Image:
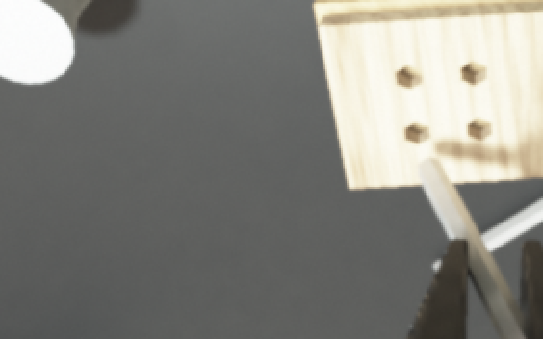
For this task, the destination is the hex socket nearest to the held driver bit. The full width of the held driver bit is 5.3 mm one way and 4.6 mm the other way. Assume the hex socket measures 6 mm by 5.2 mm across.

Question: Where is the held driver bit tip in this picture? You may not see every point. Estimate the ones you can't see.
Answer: [427, 166]
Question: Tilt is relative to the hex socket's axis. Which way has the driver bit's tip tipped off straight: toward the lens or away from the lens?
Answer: Away from the lens, by 4°.
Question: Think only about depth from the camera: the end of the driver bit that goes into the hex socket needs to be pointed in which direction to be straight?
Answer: Toward the camera
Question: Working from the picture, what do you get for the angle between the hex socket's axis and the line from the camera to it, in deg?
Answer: 36°
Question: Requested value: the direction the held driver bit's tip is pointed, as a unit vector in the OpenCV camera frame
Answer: [-0.35, -0.50, 0.80]
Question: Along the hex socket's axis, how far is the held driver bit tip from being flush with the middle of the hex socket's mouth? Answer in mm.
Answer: 8 mm
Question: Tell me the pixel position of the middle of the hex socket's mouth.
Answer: [417, 133]
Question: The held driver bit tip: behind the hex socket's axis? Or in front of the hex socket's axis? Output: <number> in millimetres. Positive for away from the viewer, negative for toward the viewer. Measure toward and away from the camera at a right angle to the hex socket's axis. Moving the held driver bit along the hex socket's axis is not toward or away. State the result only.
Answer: 2
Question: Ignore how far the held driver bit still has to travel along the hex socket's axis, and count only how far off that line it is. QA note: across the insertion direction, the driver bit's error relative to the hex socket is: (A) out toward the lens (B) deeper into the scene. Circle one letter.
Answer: B
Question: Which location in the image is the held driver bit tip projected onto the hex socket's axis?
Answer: [414, 156]
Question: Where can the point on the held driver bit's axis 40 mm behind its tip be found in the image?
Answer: [497, 298]
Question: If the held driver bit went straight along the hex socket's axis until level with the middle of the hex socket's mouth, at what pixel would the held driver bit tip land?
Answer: [430, 142]
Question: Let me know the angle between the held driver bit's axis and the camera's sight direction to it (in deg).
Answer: 39°
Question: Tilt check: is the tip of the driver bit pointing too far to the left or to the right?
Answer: left
